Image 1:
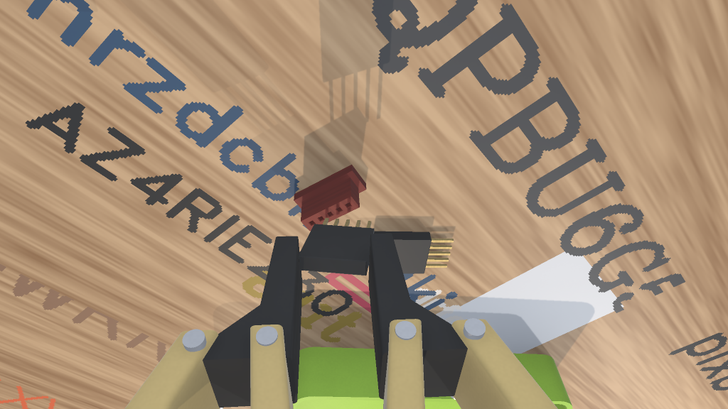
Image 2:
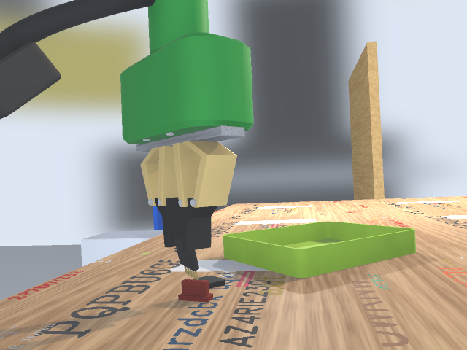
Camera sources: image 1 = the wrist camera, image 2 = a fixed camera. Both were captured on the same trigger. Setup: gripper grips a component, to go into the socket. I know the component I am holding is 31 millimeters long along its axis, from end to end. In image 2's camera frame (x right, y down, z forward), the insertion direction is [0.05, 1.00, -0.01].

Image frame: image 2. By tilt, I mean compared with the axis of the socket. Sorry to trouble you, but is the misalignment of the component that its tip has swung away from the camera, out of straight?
Yes
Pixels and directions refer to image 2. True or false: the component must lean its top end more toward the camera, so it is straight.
False
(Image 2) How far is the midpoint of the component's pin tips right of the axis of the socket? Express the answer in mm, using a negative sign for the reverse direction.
-1.8
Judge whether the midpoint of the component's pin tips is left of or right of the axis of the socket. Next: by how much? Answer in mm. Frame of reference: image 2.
1.8 mm left
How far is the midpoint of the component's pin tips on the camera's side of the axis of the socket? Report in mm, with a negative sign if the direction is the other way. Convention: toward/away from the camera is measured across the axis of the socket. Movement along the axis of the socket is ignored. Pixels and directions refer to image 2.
-5.8
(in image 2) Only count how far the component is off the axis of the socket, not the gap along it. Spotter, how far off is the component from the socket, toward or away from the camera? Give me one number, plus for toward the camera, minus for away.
-5.8 mm
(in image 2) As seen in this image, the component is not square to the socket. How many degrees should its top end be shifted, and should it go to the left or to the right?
10 degrees, to the right
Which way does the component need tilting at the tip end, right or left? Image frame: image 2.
Left
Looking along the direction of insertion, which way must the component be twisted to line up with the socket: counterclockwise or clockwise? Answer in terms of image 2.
counterclockwise
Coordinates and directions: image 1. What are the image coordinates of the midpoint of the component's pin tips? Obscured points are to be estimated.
(348, 220)
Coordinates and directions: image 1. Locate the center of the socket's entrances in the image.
(330, 214)
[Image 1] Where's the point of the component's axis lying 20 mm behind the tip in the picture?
(338, 248)
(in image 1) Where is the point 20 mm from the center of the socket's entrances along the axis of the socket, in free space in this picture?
(330, 259)
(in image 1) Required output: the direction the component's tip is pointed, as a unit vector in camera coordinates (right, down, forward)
[0.11, -0.36, 0.93]
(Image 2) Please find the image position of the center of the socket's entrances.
(194, 280)
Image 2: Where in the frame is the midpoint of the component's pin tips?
(192, 276)
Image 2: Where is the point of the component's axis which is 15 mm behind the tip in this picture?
(187, 259)
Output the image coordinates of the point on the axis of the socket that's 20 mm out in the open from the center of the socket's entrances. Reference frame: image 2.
(193, 253)
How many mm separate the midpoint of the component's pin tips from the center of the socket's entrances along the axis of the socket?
1.6 mm
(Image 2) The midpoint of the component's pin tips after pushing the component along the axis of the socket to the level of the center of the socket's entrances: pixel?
(192, 278)
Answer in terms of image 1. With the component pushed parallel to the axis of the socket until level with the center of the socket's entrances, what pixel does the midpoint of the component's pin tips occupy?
(348, 217)
